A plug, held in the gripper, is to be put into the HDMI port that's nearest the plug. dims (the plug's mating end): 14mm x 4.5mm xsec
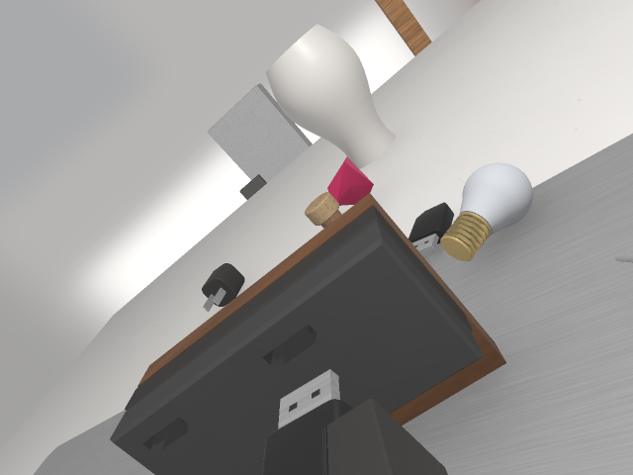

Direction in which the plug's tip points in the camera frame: [-0.01, -0.52, 0.85]
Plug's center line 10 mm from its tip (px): (311, 430)

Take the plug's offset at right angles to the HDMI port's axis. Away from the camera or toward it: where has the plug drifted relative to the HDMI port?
Away from it

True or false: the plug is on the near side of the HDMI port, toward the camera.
False

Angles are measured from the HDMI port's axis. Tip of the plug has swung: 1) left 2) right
1
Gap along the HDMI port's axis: 9.9 mm
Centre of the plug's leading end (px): (311, 388)

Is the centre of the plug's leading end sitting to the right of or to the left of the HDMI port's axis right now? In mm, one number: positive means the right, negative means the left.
5.2

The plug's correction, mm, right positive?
-5.2 mm
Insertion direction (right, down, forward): [0.03, -0.38, 0.93]
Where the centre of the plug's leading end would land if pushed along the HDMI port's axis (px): (313, 359)
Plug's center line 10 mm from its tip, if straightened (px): (309, 424)
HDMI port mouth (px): (291, 347)

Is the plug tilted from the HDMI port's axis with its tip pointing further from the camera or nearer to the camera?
Nearer

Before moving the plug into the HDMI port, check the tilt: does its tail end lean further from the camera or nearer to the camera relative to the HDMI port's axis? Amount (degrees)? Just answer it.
9 deg further
